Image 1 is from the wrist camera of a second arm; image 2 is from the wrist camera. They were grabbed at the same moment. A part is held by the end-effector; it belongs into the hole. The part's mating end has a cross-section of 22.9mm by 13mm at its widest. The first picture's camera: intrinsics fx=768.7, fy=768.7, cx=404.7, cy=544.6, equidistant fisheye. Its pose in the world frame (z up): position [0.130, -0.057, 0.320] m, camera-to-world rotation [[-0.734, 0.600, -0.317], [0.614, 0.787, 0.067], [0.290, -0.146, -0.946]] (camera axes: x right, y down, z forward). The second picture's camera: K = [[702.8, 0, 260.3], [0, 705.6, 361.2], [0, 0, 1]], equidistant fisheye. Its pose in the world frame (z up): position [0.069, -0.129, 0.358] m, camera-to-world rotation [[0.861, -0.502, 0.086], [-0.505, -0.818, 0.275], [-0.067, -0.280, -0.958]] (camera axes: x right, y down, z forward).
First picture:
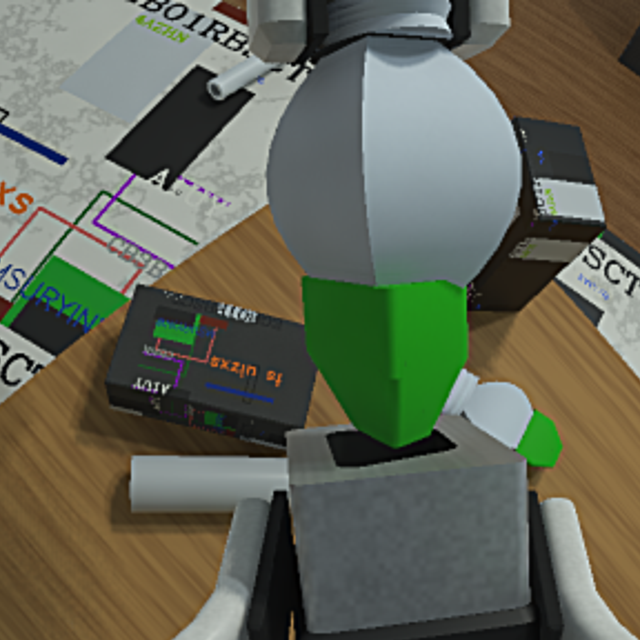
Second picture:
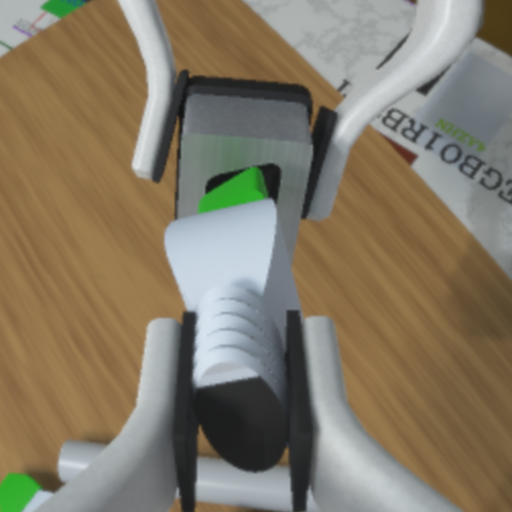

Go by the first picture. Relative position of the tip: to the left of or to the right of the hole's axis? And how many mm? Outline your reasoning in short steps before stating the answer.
Tip at (395, 431), hole at (388, 442)
Gap along the axis ≈ 2.0 mm
Pushed straight in, it lands at (396, 448)
Its miss has a component of 6.9 px to the right
Scale that way ≈ 8.17 px/mm
Offset = 6.9 / 8.17 = 0.8 mm
So: 0.8 mm right

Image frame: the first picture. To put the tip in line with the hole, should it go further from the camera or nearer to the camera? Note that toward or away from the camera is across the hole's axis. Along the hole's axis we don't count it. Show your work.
The first picture: tip at (395, 431), hole at (388, 442)
The second picture: tip at (239, 201), hole at (239, 211)
Let g be the gap along the axis, d the offset away from the first picture's camera, and s the offset to the right in the first picture
s ≈ 0.8 mm
In the first picture it looks 1.2 mm out along the axis: 0.98 g + 0.19 d = 1.2
In the second picture it looks -1.9 mm out along the axis: 0.6 g + 0.78 d - 0.18 s = -1.9
Solving: g = 2.0 mm, d = -3.8 mm
So: Further

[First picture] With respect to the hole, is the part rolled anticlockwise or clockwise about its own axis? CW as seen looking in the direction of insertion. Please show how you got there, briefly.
Across its tip, its midline runs from (371, 436) to (417, 427)
Matched to the hole, that would run from (368, 434) to (420, 429)
So it's rolled about 19° anticlockwise
So: Anticlockwise

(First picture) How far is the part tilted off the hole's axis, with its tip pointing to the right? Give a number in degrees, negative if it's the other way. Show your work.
Tip at (395, 431)
30 mm back along its center line: (382, 177)
If it were straight, that would be at (376, 180)
The difference has a component of 6.0 px to the right
At about 8.87 px/mm, that's 6.0 / 8.87 = 0.7 mm
Its tail end leans asin(0.7 / 30) = 1° that way, so its tip points to the left
So: -1

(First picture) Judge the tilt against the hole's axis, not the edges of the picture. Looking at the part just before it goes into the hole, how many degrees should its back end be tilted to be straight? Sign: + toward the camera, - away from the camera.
-7°
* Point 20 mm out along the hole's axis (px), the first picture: (376, 282)
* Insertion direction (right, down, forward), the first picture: [0.07, 0.95, 0.32]
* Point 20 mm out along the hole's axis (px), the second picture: (239, 275)
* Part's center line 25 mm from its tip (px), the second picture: (240, 272)
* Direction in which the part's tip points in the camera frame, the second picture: [-0.03, -0.67, 0.74]
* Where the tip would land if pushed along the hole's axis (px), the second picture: (239, 195)
